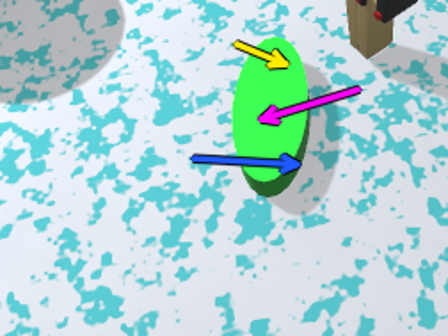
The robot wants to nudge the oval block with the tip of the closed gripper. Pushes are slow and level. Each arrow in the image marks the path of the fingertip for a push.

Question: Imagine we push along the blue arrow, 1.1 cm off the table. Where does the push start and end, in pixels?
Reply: From (194, 158) to (297, 164)

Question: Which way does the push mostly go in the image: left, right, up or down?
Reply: right

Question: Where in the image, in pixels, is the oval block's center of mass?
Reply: (272, 113)

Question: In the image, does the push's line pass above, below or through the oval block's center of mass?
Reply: Below it

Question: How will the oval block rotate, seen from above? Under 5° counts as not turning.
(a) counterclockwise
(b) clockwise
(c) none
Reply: a
